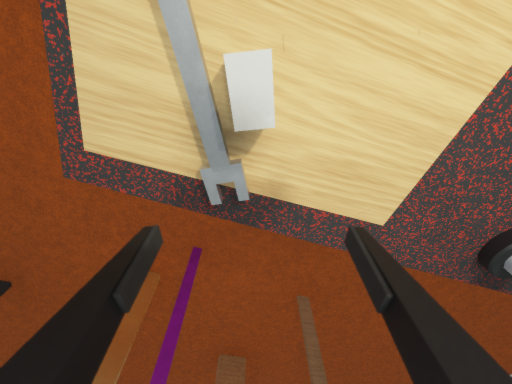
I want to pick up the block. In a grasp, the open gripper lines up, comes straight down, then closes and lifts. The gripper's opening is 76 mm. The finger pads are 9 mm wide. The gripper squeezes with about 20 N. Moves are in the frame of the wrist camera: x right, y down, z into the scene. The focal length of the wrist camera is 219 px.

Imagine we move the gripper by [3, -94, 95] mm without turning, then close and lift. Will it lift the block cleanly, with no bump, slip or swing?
Yes.
